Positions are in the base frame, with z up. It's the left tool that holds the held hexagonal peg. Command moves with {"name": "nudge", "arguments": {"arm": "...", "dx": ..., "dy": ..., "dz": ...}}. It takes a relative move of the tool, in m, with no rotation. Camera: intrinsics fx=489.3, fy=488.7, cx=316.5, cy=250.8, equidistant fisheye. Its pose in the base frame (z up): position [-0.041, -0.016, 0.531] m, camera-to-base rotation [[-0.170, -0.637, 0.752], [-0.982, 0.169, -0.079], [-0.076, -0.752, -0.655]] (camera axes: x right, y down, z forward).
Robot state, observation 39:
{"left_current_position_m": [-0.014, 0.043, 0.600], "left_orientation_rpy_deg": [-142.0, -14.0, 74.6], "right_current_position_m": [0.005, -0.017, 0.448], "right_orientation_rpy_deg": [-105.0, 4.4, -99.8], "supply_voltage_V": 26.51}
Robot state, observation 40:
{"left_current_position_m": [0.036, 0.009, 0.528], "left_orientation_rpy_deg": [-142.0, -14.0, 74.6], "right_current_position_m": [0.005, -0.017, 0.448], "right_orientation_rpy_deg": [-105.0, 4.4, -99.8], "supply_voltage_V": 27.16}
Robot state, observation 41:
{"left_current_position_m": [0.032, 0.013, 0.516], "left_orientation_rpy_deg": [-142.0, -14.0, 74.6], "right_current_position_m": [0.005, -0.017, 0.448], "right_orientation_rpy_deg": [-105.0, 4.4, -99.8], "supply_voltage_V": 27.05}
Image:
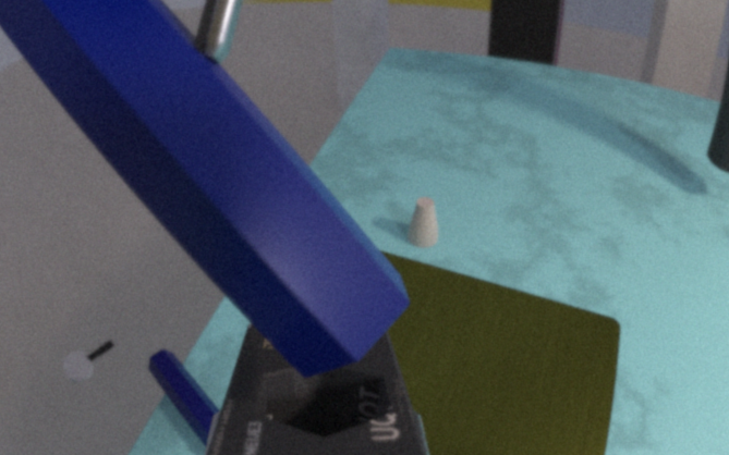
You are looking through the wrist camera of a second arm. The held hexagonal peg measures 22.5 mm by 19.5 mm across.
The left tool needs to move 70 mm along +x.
{"name": "nudge", "arguments": {"arm": "left", "dx": 0.070, "dy": 0.000, "dz": 0.000}}

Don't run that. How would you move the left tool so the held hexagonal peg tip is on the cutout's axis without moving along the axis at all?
{"name": "nudge", "arguments": {"arm": "left", "dx": 0.001, "dy": 0.005, "dz": 0.001}}

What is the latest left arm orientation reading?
[-142.0, -14.0, 74.6]
